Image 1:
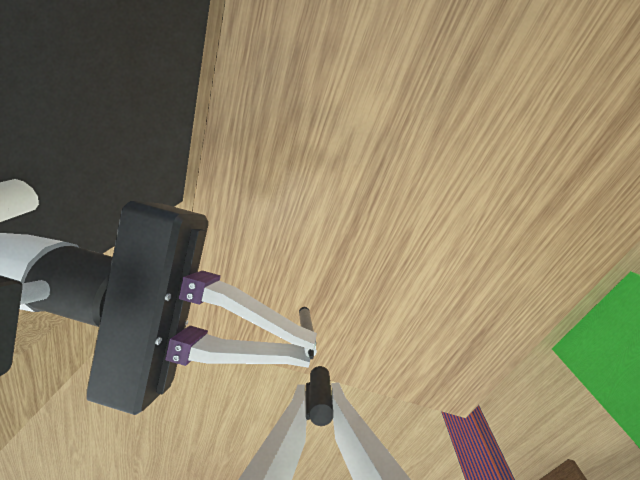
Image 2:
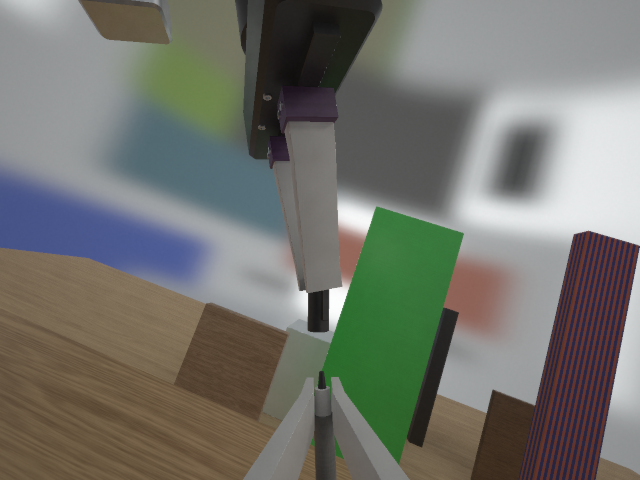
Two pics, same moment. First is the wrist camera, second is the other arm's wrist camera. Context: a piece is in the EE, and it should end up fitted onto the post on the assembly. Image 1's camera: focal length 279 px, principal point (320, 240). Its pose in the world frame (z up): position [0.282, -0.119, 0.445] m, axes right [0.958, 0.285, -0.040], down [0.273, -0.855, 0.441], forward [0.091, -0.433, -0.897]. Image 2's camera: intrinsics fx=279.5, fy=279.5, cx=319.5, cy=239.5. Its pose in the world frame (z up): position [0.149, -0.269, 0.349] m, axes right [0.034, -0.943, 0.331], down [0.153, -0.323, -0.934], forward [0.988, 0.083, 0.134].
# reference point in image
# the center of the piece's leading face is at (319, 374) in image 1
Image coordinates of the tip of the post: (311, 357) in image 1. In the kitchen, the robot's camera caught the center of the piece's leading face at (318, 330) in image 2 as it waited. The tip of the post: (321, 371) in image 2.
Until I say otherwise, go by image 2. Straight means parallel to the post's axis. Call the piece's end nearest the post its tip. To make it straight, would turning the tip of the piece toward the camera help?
Yes
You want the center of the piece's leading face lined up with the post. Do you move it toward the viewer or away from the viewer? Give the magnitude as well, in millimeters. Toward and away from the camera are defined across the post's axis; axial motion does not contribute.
toward, 3 mm
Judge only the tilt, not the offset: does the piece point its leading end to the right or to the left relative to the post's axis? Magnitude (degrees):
left, 3 degrees
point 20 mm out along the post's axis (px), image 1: (314, 373)
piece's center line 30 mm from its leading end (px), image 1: (321, 409)
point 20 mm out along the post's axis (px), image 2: (319, 334)
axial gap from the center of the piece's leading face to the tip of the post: 22 mm
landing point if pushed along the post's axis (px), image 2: (319, 370)
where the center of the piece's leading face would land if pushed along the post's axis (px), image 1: (316, 357)
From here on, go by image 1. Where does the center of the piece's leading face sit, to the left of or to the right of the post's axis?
right
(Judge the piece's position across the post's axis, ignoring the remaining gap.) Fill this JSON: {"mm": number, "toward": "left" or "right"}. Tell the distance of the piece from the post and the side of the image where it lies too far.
{"mm": 3, "toward": "right"}
